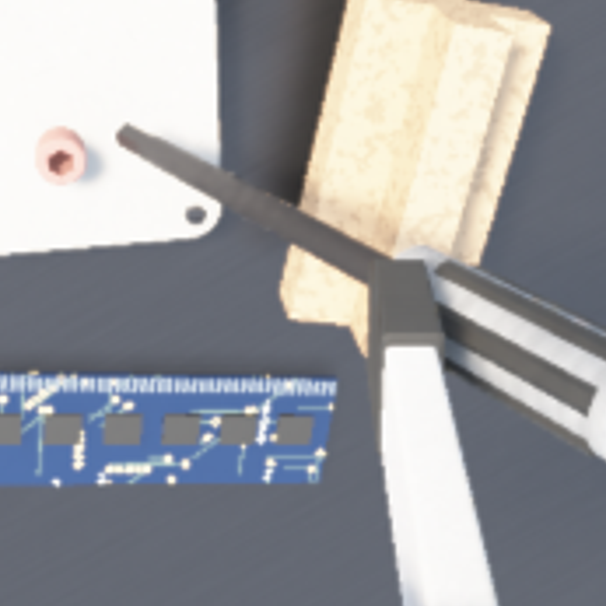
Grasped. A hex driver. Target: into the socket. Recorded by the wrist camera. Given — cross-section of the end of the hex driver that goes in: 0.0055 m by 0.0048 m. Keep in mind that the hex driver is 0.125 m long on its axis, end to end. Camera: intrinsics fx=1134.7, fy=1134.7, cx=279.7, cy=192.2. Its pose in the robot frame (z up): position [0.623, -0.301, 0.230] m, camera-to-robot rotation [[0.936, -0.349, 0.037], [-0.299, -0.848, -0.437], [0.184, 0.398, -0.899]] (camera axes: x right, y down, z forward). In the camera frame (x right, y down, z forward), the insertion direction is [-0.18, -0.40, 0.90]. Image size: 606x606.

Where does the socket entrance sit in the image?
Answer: (60, 163)

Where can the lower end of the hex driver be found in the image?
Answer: (126, 135)

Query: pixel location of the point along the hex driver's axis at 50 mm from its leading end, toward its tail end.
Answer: (273, 214)

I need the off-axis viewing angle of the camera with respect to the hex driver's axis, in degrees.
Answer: 32 degrees

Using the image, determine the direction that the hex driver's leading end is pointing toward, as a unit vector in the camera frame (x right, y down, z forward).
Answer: [-0.57, -0.29, 0.76]

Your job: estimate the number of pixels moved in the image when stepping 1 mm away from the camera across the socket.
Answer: 4.7

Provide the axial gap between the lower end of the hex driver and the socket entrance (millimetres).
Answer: 4.3 mm

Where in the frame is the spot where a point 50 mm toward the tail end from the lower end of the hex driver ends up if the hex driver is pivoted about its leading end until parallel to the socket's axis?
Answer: (146, 249)

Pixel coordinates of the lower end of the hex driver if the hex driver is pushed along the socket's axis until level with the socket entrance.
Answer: (125, 127)

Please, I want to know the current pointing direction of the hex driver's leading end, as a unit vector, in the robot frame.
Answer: [-0.41, 0.09, -0.91]

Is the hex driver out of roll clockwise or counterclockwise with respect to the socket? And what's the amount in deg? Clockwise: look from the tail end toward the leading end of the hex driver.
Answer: Hard to tell from this view: somewhere between 24 degrees clockwise and 8 degrees counterclockwise. A closer look or another angle would help.

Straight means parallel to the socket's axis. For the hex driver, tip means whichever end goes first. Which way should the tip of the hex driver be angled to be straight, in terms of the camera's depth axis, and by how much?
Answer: Toward the camera, 2°

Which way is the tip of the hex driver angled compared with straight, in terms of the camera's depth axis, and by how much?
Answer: Away from the camera, 2°

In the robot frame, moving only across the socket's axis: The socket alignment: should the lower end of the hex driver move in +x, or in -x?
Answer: -x

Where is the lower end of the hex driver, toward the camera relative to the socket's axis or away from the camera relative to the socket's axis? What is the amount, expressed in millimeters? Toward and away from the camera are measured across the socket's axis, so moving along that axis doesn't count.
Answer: toward, 6.3 mm

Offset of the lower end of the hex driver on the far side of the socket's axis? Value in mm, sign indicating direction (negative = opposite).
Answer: -6.3

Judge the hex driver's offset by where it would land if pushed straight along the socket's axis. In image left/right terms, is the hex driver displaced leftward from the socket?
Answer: No

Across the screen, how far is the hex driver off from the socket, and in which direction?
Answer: 13.1 mm to the right

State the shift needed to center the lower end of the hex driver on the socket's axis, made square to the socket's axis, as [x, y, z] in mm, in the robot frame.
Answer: [-14.4, -2.3, 0.0]

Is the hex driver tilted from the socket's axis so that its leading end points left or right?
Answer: left

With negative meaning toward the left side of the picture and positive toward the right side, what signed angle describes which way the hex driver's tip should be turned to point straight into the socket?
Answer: +25°
